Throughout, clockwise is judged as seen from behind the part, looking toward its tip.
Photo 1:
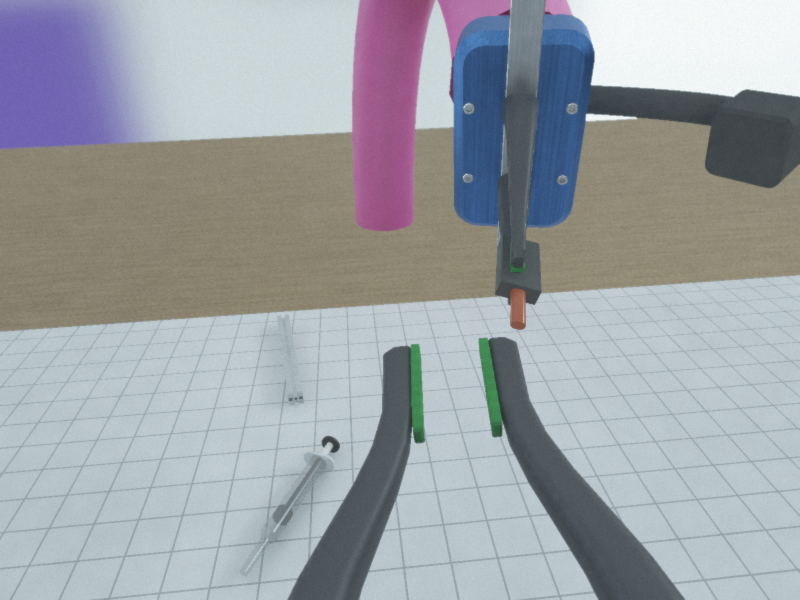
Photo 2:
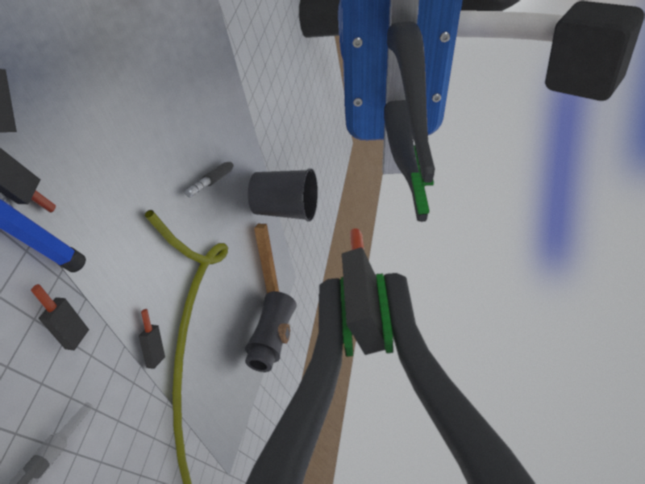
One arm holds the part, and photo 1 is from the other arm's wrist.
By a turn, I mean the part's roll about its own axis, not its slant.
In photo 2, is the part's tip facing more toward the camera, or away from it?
Away
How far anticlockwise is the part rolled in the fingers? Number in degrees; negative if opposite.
15
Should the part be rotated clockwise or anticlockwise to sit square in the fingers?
Clockwise
